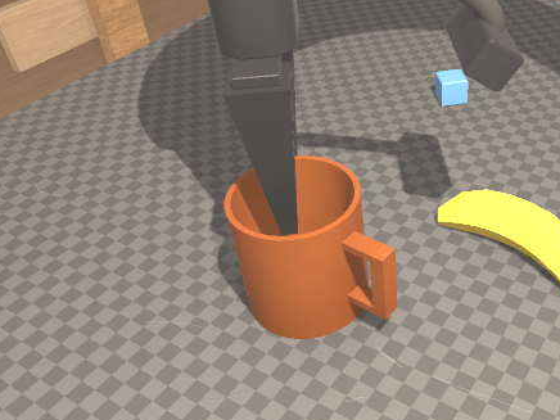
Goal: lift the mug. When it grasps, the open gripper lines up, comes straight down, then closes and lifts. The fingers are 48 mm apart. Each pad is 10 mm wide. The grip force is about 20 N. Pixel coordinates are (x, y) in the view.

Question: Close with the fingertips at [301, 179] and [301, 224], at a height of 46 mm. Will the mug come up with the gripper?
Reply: Yes
